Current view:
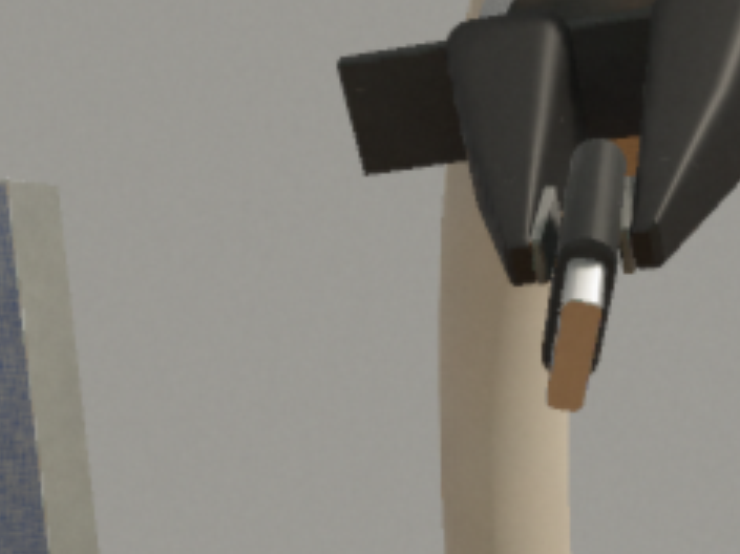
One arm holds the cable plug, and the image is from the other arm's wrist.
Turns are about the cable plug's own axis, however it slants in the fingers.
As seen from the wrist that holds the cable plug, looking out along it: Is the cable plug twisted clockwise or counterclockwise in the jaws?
Counterclockwise

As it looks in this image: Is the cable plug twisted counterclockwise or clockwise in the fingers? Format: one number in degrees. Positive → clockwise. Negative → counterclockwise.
19

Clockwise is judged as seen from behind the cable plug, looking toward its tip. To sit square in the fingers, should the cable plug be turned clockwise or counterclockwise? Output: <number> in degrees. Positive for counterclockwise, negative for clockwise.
-19

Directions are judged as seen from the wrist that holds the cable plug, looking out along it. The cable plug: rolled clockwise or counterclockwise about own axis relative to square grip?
Counterclockwise

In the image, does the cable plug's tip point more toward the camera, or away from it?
Toward
